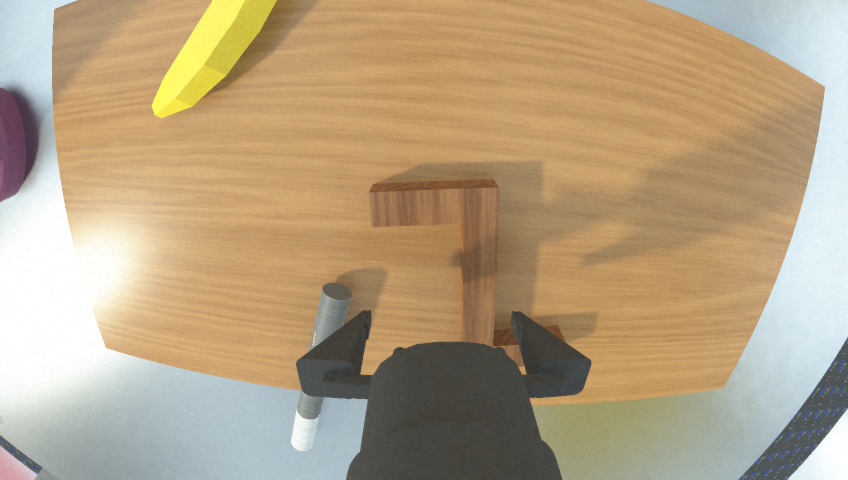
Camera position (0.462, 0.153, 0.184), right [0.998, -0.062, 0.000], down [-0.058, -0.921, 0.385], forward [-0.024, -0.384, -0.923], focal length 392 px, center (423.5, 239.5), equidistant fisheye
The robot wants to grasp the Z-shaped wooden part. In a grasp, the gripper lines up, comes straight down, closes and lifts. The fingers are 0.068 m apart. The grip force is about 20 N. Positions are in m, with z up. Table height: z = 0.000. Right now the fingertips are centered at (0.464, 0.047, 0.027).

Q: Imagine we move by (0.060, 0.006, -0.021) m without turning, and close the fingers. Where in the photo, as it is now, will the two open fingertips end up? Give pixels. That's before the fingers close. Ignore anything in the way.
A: (490, 277) and (607, 276)

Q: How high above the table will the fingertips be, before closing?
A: 0.006 m

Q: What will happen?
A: A finger hits the Z-shaped wooden part on the way in.

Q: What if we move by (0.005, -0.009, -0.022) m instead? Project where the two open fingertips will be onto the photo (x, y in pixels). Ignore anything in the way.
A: (386, 307) and (510, 308)

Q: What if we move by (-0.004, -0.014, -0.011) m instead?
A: (369, 326) and (498, 327)

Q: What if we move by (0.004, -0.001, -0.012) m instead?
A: (381, 303) and (513, 304)

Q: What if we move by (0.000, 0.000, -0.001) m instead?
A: (371, 314) and (510, 315)
